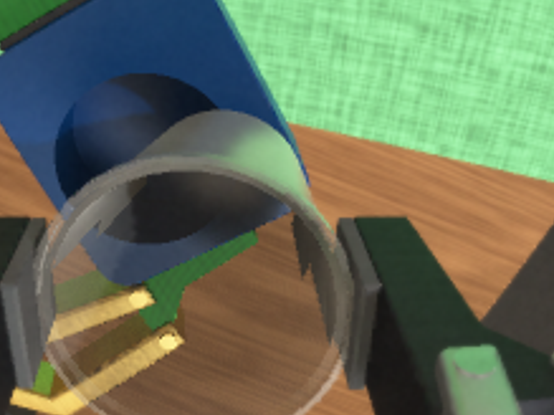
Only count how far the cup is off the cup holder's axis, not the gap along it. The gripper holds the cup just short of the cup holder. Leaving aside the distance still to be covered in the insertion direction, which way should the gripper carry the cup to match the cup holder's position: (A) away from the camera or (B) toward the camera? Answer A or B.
B
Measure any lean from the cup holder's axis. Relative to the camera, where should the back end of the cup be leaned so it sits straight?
Away from the camera
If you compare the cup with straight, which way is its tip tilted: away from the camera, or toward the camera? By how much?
Away from the camera, 6 degrees
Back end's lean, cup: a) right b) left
b
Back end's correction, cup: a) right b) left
a
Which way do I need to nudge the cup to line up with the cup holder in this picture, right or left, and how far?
Left, 16.9 mm
